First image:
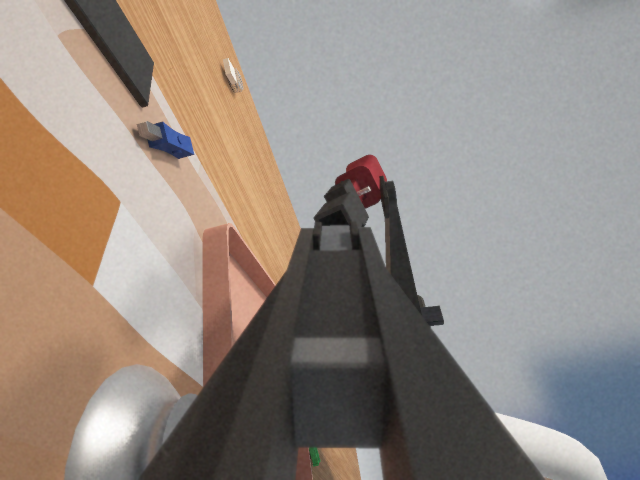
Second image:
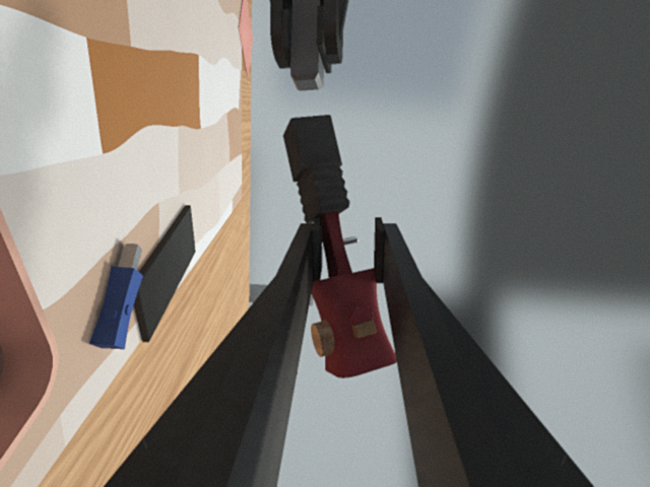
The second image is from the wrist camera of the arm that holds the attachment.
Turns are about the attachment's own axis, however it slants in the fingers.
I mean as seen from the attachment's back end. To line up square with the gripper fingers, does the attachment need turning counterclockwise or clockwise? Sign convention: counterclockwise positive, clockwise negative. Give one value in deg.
21
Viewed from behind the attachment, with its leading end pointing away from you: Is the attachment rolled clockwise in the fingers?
yes
